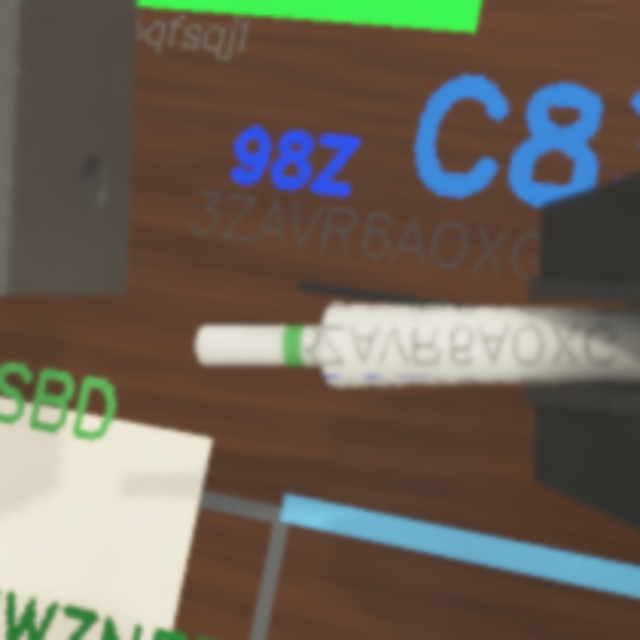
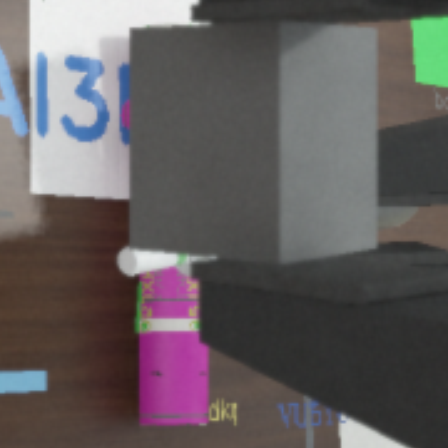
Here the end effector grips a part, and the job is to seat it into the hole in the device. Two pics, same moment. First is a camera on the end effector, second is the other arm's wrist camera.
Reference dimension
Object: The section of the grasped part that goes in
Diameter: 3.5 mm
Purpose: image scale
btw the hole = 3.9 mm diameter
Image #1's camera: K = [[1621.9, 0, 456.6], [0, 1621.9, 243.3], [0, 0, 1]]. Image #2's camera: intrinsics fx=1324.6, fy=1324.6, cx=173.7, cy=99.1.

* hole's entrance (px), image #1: (94, 183)
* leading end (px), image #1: (203, 345)
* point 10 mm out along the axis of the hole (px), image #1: (217, 186)
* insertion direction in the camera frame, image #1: [-0.98, -0.03, 0.21]
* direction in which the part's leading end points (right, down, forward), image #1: [-0.97, 0.02, 0.23]
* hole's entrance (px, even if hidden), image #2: (279, 166)
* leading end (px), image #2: (127, 261)
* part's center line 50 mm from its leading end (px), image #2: (342, 218)
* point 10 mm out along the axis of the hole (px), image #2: (325, 163)
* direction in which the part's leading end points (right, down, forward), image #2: [-0.65, 0.04, -0.76]
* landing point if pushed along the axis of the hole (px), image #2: (126, 261)
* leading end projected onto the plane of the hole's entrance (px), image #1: (201, 345)
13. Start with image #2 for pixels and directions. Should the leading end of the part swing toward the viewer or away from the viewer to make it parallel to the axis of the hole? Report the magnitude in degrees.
toward, 2°
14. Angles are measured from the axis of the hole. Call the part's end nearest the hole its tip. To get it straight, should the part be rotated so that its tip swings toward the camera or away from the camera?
Toward the camera
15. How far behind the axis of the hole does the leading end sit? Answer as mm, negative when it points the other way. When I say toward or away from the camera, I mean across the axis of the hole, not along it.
25.6
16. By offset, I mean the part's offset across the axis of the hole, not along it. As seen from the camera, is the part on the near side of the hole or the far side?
far
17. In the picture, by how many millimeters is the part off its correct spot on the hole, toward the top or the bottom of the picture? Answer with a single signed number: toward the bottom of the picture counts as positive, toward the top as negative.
+9.6 mm
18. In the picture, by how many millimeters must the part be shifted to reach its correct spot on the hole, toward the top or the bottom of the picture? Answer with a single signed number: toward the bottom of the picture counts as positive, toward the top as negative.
-9.6 mm
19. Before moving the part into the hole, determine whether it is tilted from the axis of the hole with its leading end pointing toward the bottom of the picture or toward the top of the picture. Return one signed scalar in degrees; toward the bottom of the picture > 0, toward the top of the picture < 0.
2
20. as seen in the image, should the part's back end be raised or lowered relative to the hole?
it should be lowered.
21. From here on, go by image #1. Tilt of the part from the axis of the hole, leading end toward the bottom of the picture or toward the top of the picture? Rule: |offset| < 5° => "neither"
neither
